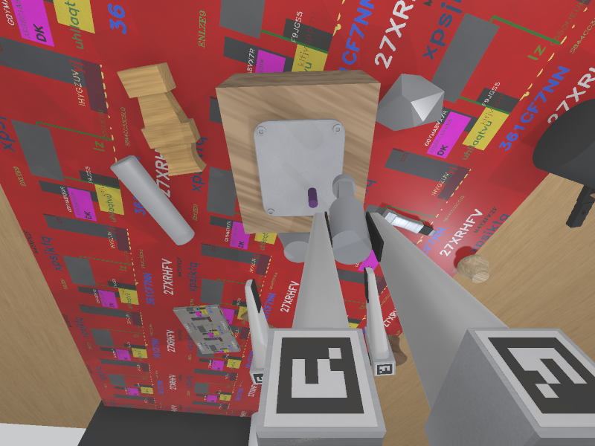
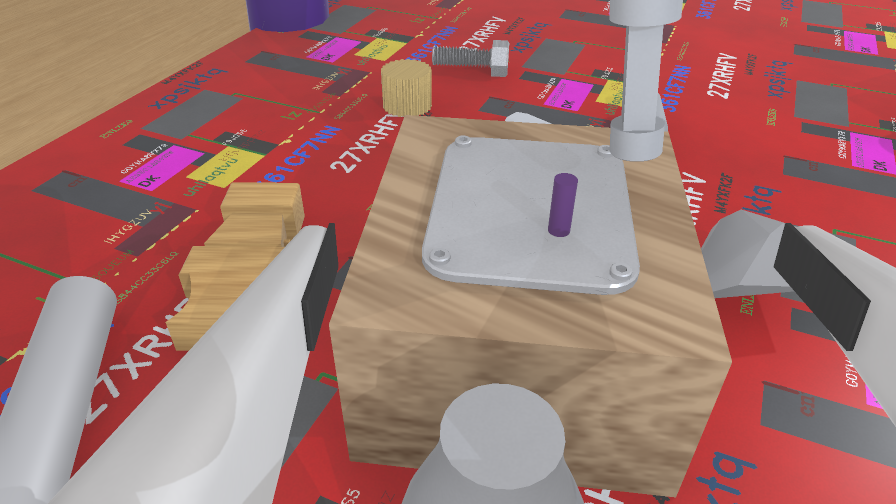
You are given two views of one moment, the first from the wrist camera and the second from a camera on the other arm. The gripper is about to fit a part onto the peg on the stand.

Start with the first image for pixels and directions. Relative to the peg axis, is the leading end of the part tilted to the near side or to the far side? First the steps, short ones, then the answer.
If it were straight, the part would be seen about 30° from end-on
It's seen about 22° from end-on
Its back end leans 30 - 22 = 8° to the near side, so its leading end points to the far side
=> far side

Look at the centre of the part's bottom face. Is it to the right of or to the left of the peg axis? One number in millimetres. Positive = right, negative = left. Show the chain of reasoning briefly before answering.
Leading end at (343, 184), peg at (313, 204)
Gap along the axis ≈ 1.1 mm
Pushed straight on, it lands at (343, 183)
Its miss has a component of 33.4 px right
Scale that way ≈ 1.54 px/mm
Offset = 33.4 / 1.54 = 21.7 mm
=> +21.7

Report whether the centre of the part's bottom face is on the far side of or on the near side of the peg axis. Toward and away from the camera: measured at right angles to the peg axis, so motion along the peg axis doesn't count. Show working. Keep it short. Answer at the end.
The first image: leading end at (343, 184), peg at (313, 204)
The second image: leading end at (635, 151), peg at (566, 179)
Let g be the gap along the axis, d the offset away from the first image's camera, and s the offset to the right in the first image
s ≈ 21.7 mm
In the first image it looks -10.8 mm out along the axis: 0.55 g + 0.83 d - 0.1 s = -10.8
In the second image it looks 9.9 mm out along the axis: 0.84 g - 0.52 d + 0.15 s = 9.9
Solving: g = 1.0 mm, d = -11.1 mm
=> near side

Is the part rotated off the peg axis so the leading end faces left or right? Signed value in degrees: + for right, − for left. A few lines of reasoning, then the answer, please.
Leading end at (343, 184)
50 mm back along its center line: (347, 225)
If it were straight, that would be at (358, 234)
The difference has a component of 9.1 px left
At about 2.14 px/mm, that's 9.1 / 2.14 = 4.3 mm
Its back end leans asin(4.3 / 50) = 5° that way, so its leading end points right
=> +5

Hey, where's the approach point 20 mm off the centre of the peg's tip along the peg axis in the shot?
(314, 221)

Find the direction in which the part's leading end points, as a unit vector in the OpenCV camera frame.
[0.10, -0.51, 0.85]

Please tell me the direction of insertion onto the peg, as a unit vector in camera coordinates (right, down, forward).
[-0.01, -0.60, 0.80]

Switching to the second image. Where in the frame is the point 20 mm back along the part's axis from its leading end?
(640, 80)

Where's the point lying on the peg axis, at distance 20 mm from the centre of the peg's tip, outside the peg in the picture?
(575, 110)

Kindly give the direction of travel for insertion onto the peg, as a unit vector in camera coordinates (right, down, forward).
[-0.01, 0.77, 0.63]

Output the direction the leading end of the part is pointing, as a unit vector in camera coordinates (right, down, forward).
[0.09, 0.84, 0.53]

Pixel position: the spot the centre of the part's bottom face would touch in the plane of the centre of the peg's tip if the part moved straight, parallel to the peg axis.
(634, 154)
